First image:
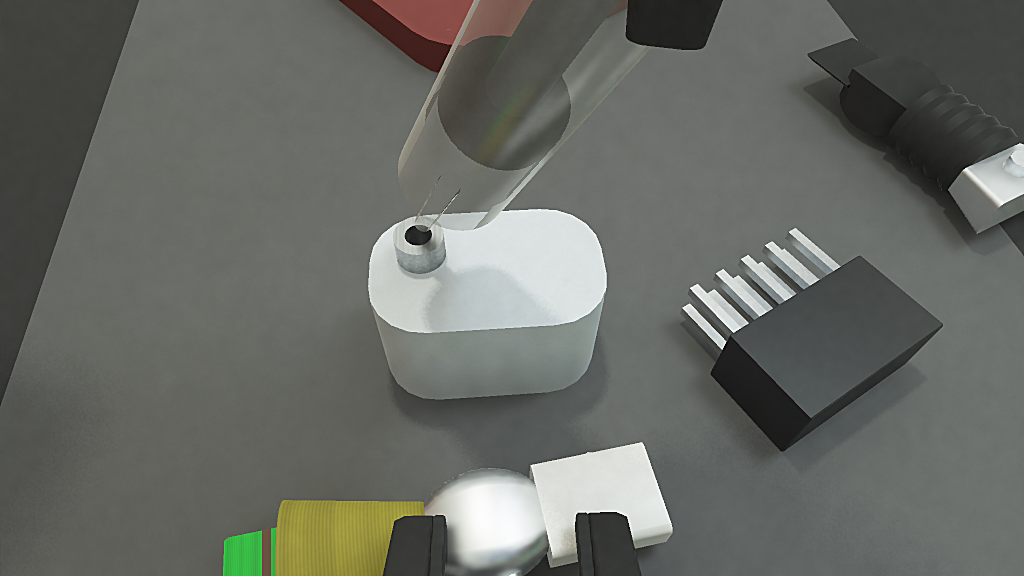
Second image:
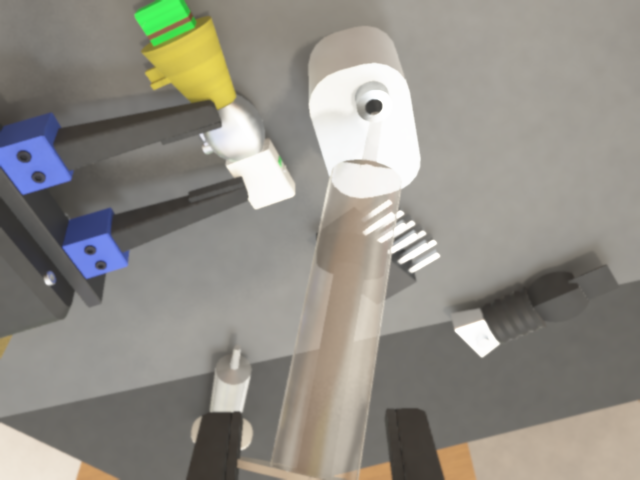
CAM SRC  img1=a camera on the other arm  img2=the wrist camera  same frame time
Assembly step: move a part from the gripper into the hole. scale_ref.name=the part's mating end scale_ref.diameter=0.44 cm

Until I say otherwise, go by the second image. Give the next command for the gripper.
Swing the part's back end 18 deg right and 21 deg closer to the camera, pivoting on its tip. Shift the part 1 mm closer to the camera. Then slide it straight in.
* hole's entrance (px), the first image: [418, 235]
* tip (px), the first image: [423, 223]
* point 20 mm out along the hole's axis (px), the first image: [406, 161]
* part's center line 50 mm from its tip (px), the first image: [521, 78]
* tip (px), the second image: [377, 115]
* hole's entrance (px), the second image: [374, 106]
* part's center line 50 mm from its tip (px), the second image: [348, 279]
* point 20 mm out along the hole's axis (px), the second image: [381, 144]
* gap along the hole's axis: 3 mm
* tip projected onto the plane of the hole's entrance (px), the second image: [376, 110]
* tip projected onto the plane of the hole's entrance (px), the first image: [424, 233]

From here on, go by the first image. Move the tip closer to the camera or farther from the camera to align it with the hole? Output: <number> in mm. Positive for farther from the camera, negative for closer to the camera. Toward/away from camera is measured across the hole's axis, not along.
0

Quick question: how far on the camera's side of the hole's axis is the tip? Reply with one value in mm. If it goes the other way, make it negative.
0
